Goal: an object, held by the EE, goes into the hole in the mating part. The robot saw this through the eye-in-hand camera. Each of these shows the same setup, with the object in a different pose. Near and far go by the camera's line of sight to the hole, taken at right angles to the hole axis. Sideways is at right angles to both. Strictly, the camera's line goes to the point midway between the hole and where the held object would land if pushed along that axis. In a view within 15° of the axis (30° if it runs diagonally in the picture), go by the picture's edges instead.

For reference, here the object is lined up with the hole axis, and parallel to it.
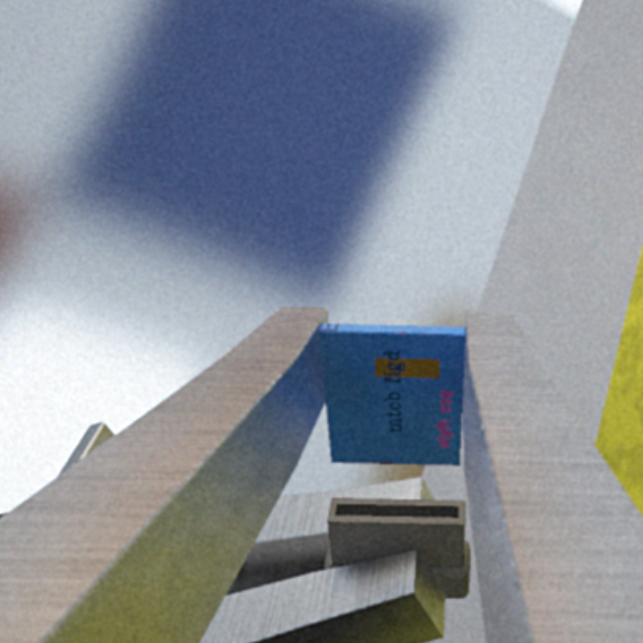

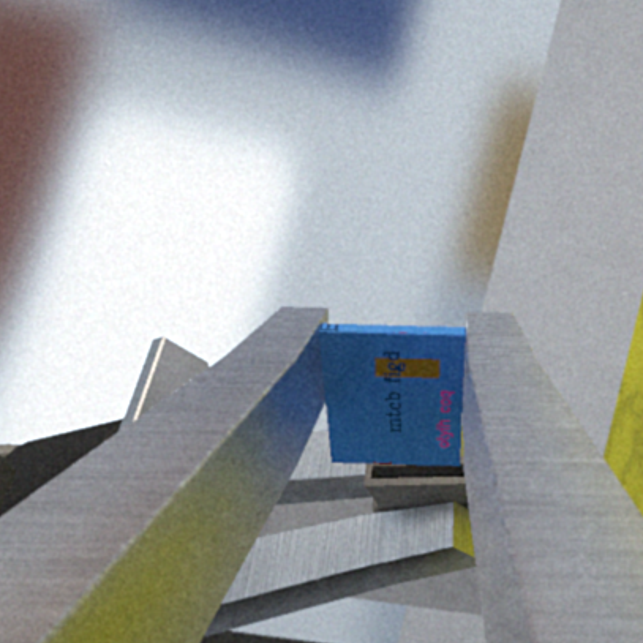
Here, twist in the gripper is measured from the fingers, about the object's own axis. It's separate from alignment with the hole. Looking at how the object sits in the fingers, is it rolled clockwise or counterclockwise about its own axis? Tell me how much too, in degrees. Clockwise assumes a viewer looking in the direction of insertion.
0°
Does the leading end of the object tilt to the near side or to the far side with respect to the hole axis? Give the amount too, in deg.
Near side, 14°
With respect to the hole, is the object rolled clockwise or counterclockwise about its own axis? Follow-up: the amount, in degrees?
Counterclockwise, 1°
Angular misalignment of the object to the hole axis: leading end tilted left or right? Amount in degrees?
Left, 16°
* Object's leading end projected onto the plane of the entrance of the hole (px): (406, 479)

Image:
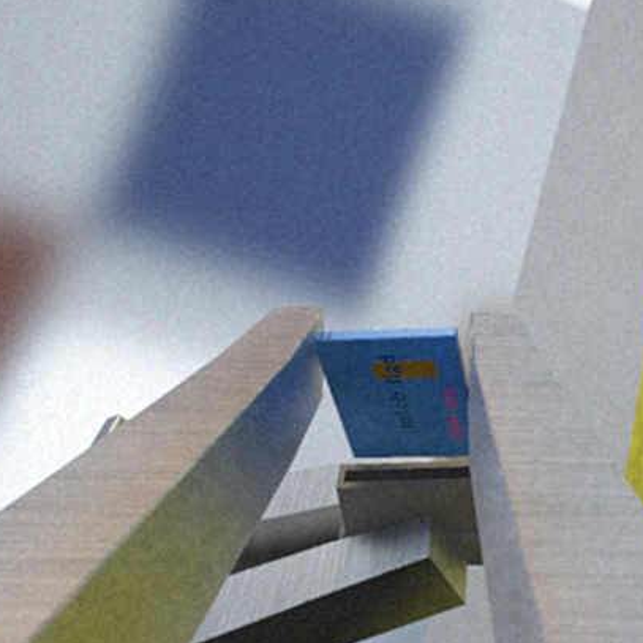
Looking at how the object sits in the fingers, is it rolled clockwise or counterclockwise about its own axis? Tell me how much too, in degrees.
Clockwise, 4°
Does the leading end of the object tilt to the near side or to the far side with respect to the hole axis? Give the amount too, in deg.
Far side, 4°
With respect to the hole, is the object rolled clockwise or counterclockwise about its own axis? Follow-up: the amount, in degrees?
Clockwise, 5°
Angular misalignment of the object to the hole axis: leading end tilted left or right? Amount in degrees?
Right, 5°
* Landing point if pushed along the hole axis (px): (417, 464)

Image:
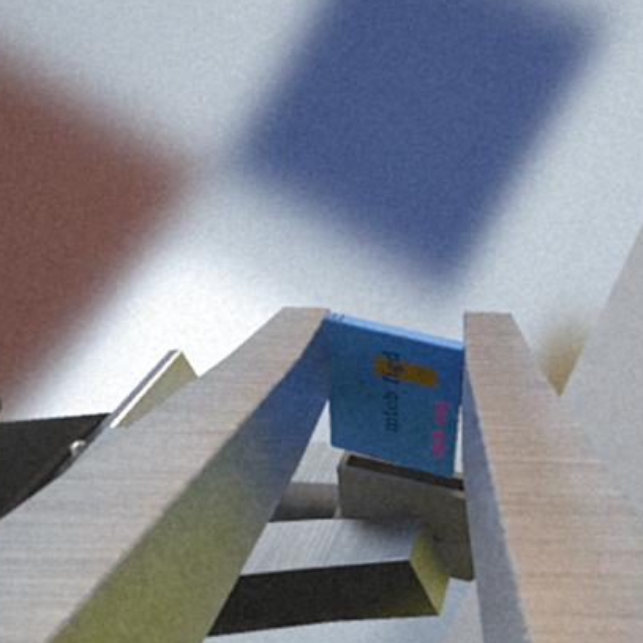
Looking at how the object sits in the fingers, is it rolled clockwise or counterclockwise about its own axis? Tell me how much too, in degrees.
Clockwise, 14°
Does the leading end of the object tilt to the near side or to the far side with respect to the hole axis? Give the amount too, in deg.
Far side, 2°
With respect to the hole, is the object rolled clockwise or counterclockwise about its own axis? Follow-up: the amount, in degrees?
Clockwise, 1°
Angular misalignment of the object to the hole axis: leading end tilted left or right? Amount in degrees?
Left, 2°
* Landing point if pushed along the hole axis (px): (392, 469)
